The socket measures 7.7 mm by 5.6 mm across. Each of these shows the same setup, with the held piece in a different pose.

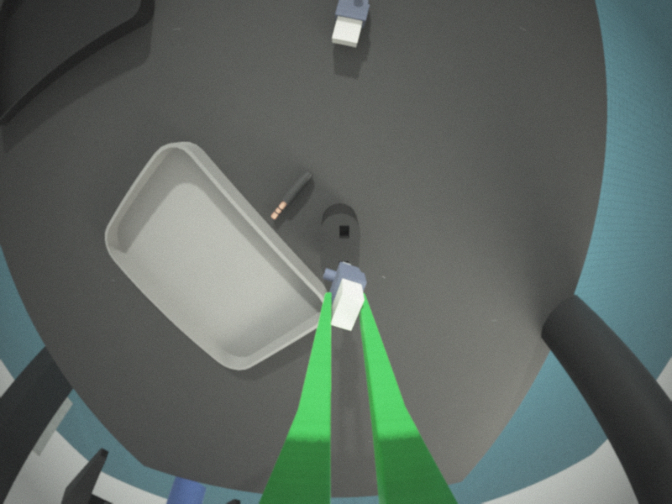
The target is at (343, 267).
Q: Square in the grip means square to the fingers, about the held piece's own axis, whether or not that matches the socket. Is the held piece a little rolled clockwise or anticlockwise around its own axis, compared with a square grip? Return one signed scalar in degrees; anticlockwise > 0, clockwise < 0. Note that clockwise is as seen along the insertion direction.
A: -19

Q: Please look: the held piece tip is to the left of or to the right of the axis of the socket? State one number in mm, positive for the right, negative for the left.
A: +0.7

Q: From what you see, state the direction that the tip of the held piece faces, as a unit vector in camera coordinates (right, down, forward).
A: [0.01, -0.26, 0.96]

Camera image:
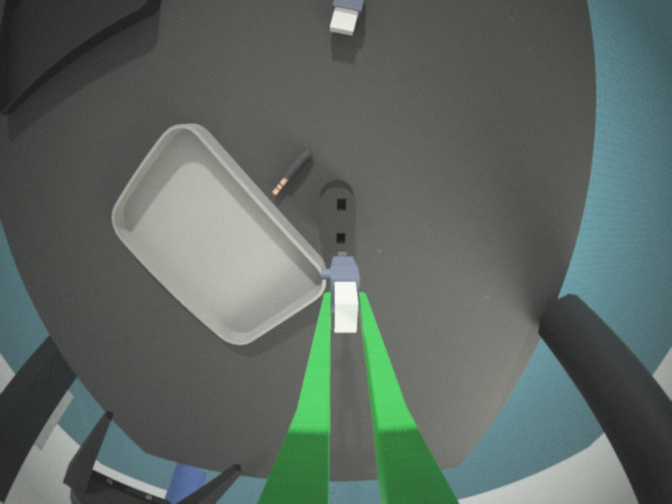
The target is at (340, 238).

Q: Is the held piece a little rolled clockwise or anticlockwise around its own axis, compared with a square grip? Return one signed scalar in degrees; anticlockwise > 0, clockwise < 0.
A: 0

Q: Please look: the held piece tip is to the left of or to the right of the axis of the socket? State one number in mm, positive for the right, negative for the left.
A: 0.0

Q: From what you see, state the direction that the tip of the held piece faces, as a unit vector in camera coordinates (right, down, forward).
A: [-0.01, -0.43, 0.90]

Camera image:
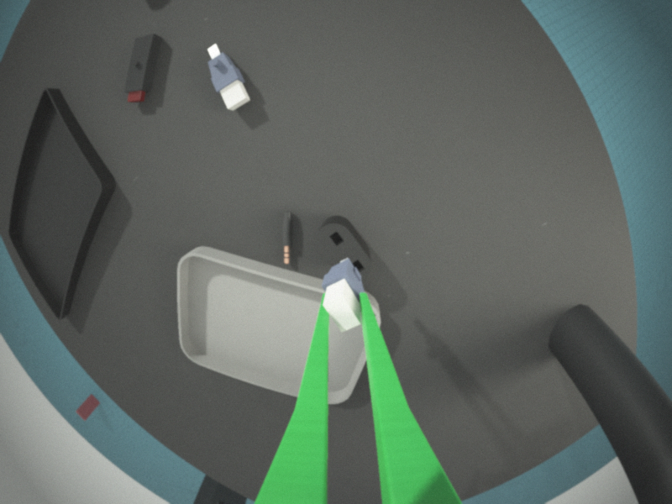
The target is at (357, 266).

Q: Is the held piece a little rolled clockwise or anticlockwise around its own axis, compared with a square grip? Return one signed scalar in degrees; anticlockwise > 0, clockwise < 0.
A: +31

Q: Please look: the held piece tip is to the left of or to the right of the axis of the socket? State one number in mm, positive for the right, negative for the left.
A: -6.3

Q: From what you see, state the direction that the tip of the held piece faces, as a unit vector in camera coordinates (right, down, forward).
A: [0.07, -0.33, 0.94]
